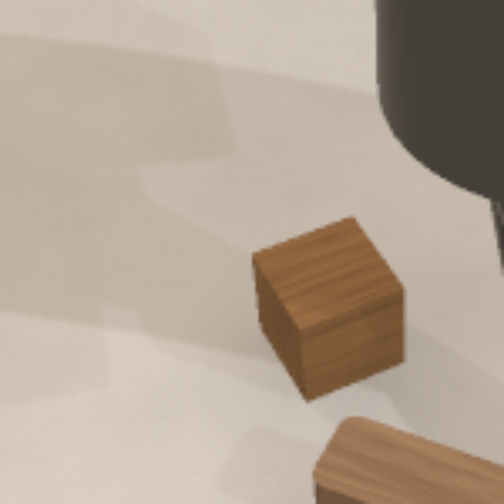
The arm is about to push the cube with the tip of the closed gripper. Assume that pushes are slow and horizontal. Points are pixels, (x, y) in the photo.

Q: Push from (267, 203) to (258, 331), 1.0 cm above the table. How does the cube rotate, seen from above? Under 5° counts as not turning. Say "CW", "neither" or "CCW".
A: CCW
